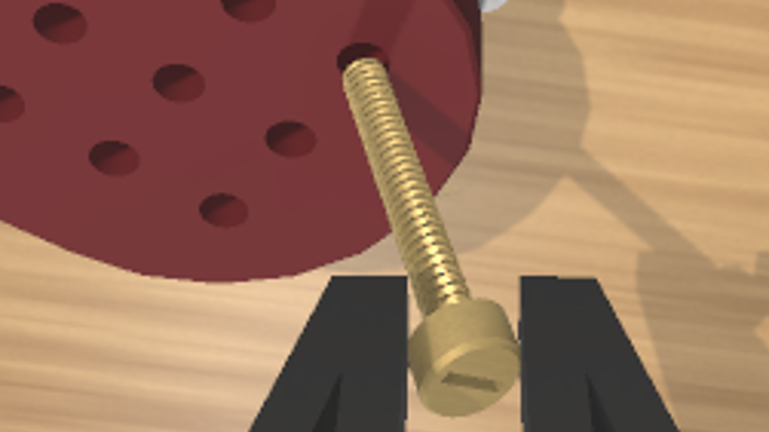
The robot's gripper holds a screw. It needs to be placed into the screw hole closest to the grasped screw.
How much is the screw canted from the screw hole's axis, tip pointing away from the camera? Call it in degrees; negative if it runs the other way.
+4
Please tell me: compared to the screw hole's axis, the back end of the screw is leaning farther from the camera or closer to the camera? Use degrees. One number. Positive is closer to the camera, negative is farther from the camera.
+4
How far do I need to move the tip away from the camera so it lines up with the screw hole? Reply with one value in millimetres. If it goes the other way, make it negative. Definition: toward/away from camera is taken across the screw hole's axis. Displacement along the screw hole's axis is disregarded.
0
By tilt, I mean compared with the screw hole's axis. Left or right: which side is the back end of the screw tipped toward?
Right
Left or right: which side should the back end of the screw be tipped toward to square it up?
Left
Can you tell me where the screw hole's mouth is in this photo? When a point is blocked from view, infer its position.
[363, 62]
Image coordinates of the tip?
[362, 73]
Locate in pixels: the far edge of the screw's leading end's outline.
[361, 91]
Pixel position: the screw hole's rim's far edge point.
[361, 82]
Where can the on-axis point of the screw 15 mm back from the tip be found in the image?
[429, 259]
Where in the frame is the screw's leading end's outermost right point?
[384, 70]
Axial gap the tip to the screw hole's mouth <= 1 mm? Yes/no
yes
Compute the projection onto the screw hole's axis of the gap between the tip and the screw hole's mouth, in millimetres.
1
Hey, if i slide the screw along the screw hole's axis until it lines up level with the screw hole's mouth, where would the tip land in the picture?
[363, 67]
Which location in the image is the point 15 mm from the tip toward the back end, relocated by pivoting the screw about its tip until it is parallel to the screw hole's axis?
[344, 276]
